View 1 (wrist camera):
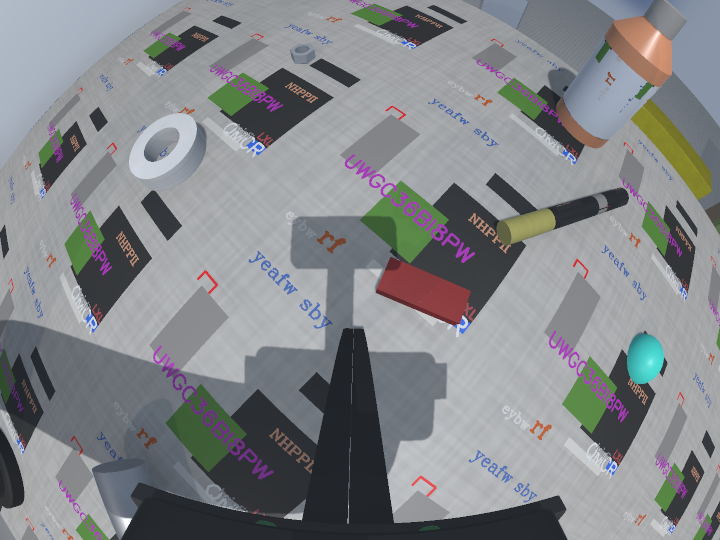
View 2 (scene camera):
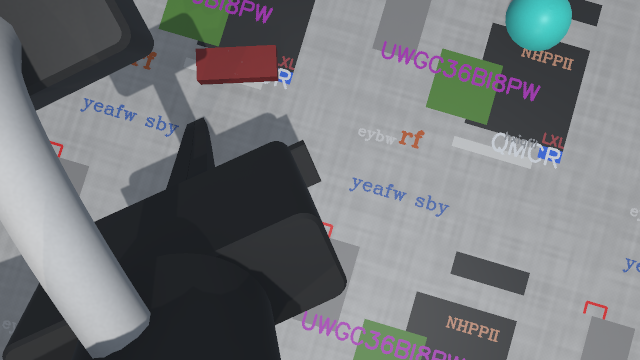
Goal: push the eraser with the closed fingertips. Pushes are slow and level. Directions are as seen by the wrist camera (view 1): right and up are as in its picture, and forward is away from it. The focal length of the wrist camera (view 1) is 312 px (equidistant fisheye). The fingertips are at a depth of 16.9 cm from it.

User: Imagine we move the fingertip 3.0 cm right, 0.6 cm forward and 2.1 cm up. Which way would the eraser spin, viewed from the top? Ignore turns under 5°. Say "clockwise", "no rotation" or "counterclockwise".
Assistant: clockwise

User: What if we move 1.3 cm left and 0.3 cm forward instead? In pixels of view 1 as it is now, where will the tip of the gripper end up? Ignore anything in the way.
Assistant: (331, 330)
